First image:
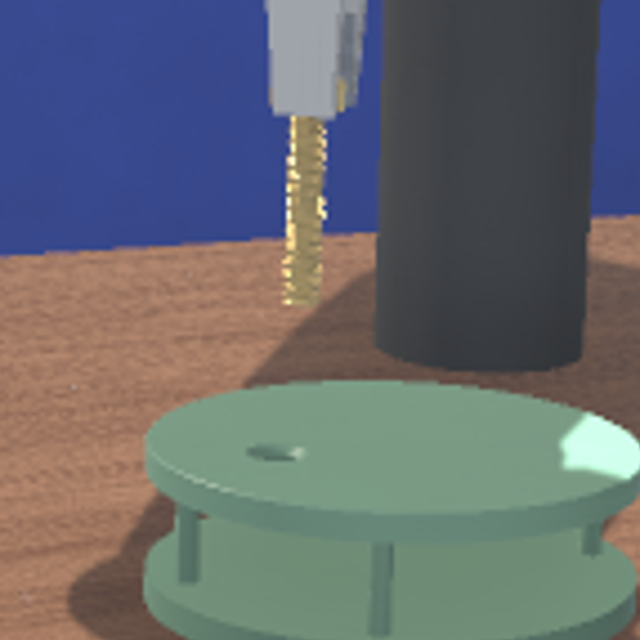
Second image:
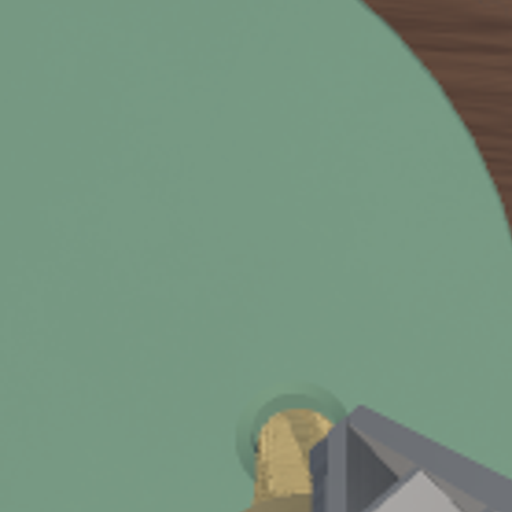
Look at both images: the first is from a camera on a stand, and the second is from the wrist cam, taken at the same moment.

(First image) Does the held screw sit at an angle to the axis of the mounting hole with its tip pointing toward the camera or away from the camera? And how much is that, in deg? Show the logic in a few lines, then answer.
If it were straight, the held screw would be seen about 77° from end-on
It's seen about 78° from end-on
Its back end leans 78 - 77 = 1° away from the camera, so its tip points toward the camera
Final answer: Toward, 1°
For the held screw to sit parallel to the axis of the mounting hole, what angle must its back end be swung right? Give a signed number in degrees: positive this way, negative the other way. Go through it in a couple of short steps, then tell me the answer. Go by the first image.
Tip at (302, 302)
30 mm back along its center line: (306, 165)
If it were straight, that would be at (305, 165)
The difference has a component of 0.7 px right
At about 4.89 px/mm, that's 0.7 / 4.89 = 0.1 mm
Its back end leans asin(0.1 / 30) = 0° that way
Final answer: 0
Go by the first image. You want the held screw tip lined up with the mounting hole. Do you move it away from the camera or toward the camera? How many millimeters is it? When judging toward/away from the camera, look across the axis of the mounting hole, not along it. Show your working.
The first image: tip at (302, 302), mounting hole at (276, 452)
The second image: tip at (299, 448), mounting hole at (294, 438)
Let g be the gap along the axis, d the offset away from the first image's camera, and s the offset to the right in the first image
s ≈ 4.6 mm
In the first image it looks 32.7 mm out along the axis: 0.96 g + 0.28 d = 32.7
In the second image it looks 0.4 mm across the axis (right is positive): -0.67 d - 0.74 s = 0.4
Solving: g = 35.7 mm, d = -5.7 mm
Final answer: Away, 5.7 mm
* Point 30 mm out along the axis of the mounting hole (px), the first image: (279, 320)
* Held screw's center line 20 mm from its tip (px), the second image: (300, 508)
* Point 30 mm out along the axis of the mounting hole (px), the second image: (301, 508)
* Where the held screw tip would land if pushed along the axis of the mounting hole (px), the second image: (290, 374)
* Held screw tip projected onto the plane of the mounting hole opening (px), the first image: (298, 460)
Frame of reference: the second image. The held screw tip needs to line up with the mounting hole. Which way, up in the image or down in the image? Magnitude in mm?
Down, 7.3 mm
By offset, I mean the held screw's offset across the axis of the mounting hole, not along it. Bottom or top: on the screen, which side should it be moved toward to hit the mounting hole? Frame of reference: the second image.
bottom
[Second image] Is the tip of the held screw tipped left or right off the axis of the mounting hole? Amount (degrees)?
Right, 1°
